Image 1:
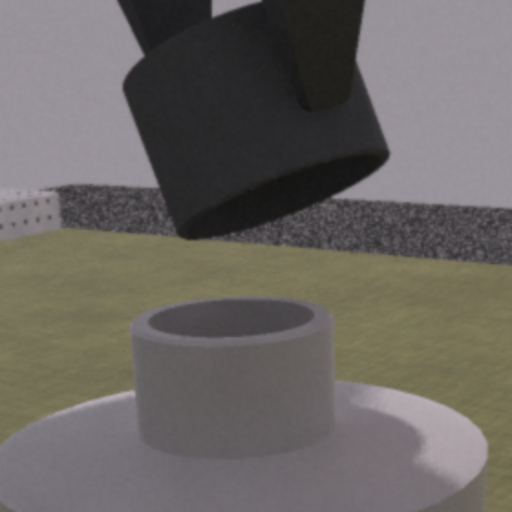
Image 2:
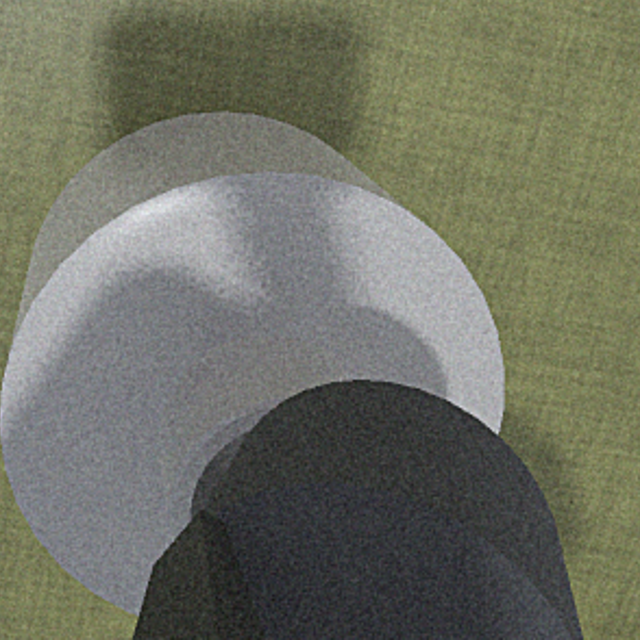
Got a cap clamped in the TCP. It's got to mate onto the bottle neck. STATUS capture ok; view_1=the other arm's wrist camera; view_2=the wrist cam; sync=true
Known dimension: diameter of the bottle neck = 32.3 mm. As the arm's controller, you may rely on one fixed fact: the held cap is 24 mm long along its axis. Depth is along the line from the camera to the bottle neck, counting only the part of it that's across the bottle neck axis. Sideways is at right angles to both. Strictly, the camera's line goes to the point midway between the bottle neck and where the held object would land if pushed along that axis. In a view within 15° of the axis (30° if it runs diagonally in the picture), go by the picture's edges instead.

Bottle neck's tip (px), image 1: [231, 317]
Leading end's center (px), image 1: [284, 197]
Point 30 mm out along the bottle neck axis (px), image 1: [220, 120]
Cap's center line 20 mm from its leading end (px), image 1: [239, 77]
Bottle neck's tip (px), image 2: [289, 509]
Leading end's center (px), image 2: [381, 540]
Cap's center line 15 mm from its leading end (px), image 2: [368, 627]
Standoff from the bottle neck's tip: 18 mm
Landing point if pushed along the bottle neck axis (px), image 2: [335, 444]
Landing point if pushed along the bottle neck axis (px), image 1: [288, 306]
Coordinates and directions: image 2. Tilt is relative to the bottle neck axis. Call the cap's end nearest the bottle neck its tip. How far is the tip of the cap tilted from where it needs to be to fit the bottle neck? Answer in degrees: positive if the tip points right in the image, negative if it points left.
+19°
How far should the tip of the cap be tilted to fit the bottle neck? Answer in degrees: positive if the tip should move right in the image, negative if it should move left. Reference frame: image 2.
-19°
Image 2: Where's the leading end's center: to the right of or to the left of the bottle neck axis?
Right
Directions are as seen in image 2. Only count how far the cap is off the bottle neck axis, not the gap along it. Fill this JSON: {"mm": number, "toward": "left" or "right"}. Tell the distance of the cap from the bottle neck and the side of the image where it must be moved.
{"mm": 9, "toward": "left"}
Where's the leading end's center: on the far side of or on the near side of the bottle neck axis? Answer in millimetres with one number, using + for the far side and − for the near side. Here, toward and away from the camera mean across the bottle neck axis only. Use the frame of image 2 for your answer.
-6
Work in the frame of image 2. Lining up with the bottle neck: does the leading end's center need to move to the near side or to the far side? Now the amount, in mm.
Far side, 6 mm
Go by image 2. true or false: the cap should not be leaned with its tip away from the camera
true
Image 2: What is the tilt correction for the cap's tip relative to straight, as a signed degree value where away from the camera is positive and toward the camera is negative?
-18°
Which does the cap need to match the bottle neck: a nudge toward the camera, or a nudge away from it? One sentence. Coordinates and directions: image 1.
It needs a nudge toward the camera.
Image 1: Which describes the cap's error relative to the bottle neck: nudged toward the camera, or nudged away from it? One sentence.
It's nudged away from the camera.
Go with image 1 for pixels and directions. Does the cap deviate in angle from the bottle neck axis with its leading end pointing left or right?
Right
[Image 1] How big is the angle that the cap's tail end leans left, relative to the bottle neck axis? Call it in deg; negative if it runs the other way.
18
